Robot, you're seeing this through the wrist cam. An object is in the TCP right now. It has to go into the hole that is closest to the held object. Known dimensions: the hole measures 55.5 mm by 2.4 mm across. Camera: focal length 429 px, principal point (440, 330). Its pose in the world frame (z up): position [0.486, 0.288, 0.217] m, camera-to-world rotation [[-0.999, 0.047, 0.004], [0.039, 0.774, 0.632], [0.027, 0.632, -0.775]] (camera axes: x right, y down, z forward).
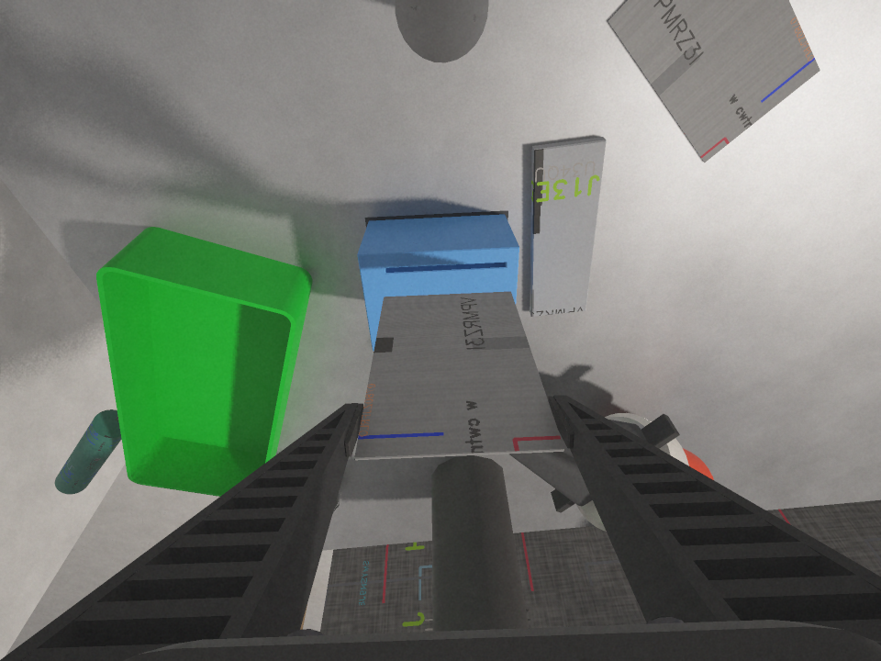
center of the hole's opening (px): (445, 267)
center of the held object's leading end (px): (447, 294)
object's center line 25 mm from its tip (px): (449, 326)
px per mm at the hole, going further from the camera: 2.0
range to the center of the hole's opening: 19.9 cm
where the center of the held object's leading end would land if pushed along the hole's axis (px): (445, 274)
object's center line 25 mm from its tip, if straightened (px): (449, 326)

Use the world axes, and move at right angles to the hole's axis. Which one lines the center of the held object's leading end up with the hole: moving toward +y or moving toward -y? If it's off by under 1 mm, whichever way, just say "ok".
-y

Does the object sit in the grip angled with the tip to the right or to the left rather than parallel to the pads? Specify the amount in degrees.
0°

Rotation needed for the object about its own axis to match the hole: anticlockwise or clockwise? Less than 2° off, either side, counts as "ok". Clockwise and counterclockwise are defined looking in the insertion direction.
ok

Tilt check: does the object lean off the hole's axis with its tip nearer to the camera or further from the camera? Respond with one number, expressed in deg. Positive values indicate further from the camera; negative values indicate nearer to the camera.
0

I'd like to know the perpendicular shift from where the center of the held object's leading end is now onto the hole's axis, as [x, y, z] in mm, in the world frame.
[-0.1, -3.2, -0.3]

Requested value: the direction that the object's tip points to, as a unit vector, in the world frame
[0.00, 0.10, -0.99]

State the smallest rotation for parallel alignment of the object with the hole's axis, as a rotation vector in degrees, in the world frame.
[0, 0, 0]
